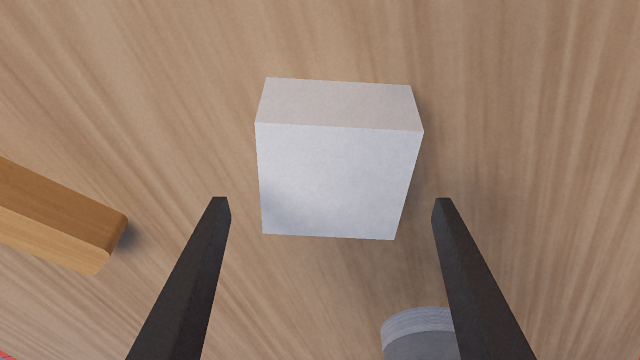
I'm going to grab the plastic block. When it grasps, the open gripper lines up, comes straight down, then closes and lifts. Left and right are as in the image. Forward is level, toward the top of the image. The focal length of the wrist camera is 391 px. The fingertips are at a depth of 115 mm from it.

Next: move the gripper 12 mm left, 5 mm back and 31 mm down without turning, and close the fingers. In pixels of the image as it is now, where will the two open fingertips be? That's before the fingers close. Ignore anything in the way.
[214, 153] and [380, 153]

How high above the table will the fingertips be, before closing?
12 mm

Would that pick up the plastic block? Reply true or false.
false

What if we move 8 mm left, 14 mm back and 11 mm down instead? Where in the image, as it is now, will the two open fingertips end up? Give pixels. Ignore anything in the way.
[219, 212] and [396, 213]

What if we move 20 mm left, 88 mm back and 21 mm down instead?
[225, 298] and [348, 300]

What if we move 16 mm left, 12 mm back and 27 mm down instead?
[205, 175] and [368, 176]
